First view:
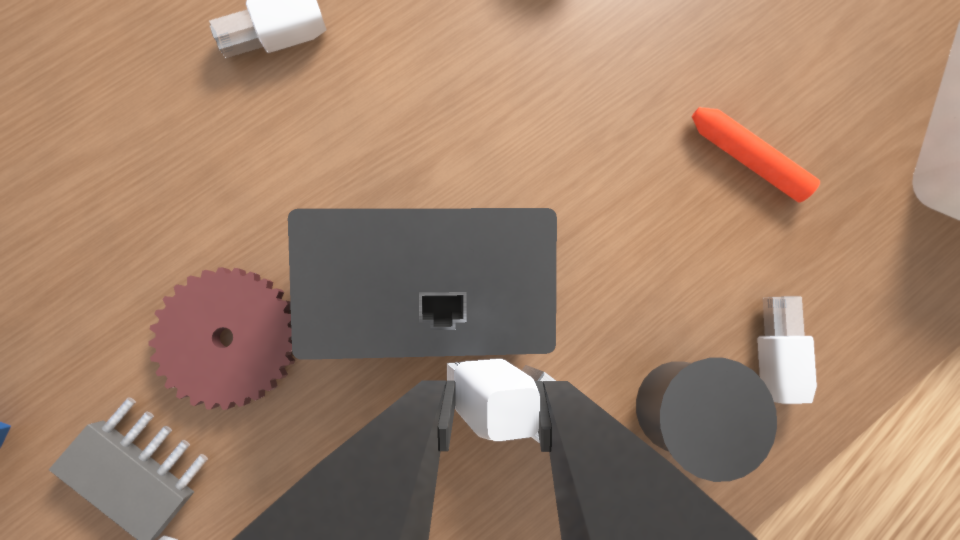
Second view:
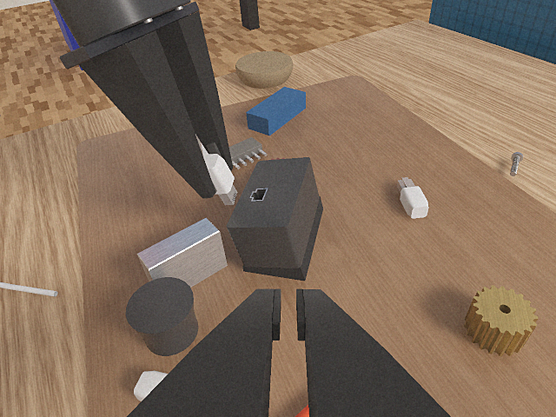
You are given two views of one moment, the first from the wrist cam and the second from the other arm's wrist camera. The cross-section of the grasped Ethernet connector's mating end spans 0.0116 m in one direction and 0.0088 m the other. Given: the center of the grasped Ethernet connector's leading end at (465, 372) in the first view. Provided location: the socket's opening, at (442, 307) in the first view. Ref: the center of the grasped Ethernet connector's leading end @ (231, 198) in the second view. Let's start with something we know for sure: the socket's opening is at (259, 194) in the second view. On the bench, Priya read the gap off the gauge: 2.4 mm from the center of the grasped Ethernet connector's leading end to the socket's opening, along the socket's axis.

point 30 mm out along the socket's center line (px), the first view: (445, 326)
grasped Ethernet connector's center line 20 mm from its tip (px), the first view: (487, 391)
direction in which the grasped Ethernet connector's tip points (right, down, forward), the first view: [-0.31, -0.07, 0.95]
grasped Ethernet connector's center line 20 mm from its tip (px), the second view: (220, 180)
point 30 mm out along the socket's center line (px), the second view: (247, 159)
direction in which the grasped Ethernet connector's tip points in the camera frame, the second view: [0.29, 0.59, 0.75]
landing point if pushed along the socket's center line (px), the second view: (232, 201)
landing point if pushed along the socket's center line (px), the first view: (465, 370)
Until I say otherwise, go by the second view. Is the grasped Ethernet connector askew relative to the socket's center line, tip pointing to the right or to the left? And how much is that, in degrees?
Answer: 6 degrees right
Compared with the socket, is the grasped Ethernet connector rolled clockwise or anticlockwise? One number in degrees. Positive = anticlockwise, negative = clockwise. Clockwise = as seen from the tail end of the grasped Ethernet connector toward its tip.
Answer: 0
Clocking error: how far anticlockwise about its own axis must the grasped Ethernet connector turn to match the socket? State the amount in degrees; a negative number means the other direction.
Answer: 0
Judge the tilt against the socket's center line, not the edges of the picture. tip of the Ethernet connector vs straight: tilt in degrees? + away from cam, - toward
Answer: +12°
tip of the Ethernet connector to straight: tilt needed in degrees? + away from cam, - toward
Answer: -12°
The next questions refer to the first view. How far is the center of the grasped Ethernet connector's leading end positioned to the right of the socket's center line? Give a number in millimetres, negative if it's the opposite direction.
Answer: +6.7
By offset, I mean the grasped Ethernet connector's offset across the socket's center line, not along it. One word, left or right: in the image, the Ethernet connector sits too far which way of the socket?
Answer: right
